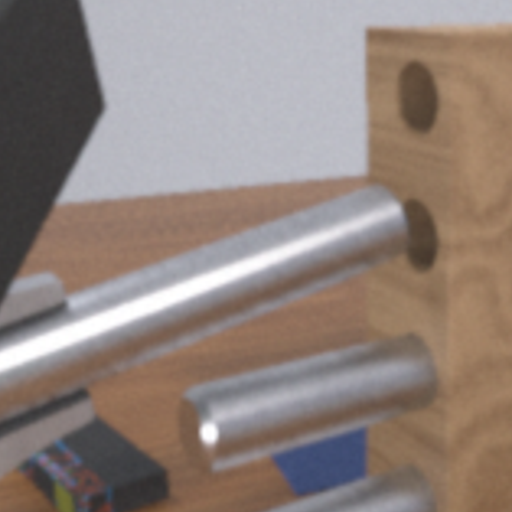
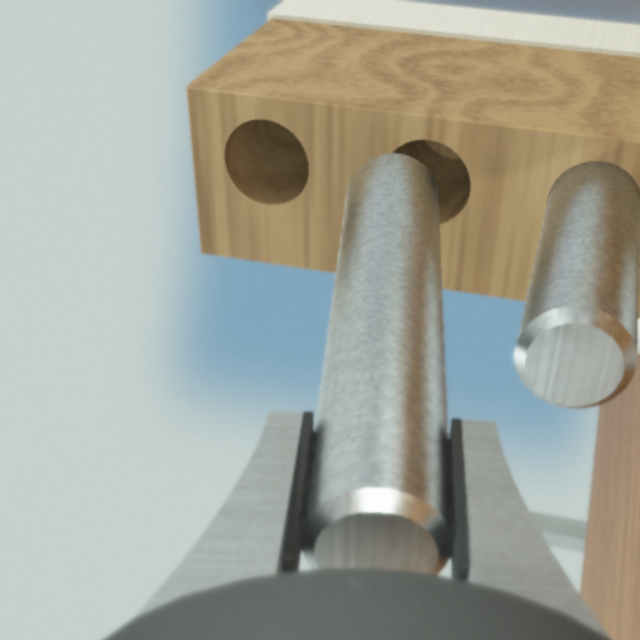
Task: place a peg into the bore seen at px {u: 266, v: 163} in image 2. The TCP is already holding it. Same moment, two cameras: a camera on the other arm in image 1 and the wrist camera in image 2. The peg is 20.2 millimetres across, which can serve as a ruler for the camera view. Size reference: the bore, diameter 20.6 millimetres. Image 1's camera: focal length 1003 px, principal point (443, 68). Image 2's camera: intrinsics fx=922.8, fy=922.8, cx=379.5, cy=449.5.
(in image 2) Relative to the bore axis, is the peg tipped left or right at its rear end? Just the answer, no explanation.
right
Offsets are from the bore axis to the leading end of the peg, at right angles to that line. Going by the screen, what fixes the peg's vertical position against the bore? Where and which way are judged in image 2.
Bring it higher
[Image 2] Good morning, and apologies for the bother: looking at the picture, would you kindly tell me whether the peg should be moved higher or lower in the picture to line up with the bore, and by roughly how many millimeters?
Higher, by 1 mm
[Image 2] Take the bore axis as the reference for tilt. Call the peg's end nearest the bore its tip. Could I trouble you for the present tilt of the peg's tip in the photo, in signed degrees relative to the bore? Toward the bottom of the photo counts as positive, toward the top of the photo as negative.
-2°
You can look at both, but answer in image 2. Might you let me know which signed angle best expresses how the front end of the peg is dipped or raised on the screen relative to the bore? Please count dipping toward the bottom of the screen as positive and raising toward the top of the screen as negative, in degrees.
-2°
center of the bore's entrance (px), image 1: (416, 98)
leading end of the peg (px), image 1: (392, 218)
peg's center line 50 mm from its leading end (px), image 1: (219, 285)
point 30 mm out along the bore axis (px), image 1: (318, 106)
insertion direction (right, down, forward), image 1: [0.80, -0.05, 0.59]
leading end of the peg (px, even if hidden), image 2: (392, 194)
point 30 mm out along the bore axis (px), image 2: (220, 217)
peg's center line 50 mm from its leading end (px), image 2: (387, 315)
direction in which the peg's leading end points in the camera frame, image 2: [0.03, -0.65, 0.76]
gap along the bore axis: 8 mm
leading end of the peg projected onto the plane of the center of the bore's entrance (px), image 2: (399, 180)
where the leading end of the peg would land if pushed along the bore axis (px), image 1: (416, 214)
